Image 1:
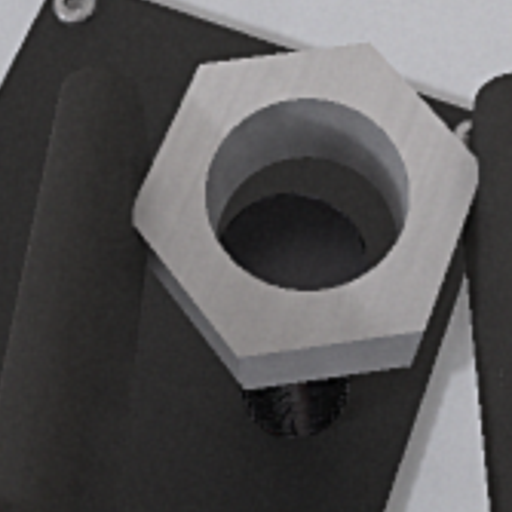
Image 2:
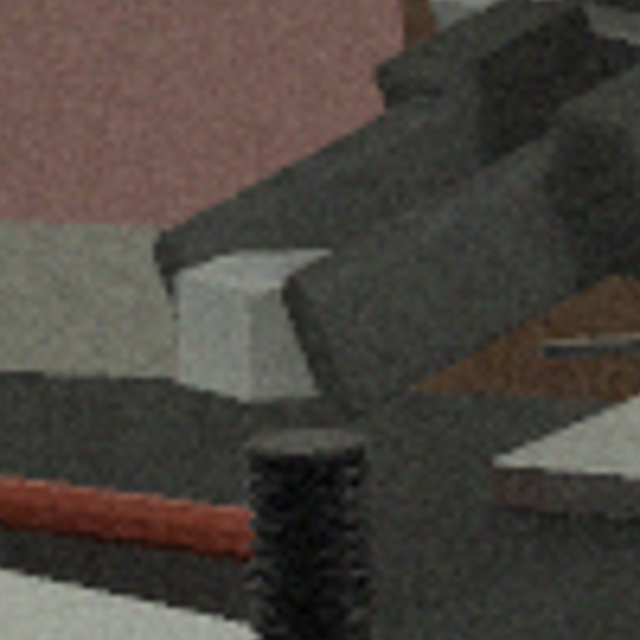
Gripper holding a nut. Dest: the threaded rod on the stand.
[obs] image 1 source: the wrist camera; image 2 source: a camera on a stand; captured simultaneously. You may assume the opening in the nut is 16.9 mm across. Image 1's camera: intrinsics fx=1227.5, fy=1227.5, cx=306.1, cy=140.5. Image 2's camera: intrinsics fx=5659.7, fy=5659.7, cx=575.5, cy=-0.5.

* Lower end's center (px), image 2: (300, 378)
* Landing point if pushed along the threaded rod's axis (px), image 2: (302, 438)
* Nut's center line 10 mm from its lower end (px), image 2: (297, 298)
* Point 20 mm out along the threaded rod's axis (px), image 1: (289, 196)
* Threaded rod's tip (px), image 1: (291, 264)
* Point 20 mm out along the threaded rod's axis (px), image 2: (302, 280)
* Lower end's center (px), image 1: (306, 241)
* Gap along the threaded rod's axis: 7.5 mm
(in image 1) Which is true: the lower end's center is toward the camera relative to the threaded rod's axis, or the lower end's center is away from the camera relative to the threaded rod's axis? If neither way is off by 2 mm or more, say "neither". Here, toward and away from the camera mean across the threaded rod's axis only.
neither
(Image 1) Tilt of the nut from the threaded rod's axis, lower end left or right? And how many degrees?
0°
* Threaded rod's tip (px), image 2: (307, 440)
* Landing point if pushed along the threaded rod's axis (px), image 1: (306, 264)
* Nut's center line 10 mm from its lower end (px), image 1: (307, 206)
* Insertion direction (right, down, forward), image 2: [0.02, 0.99, 0.13]
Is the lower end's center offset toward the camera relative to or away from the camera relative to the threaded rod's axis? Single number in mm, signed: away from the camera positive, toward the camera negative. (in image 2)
+1.3
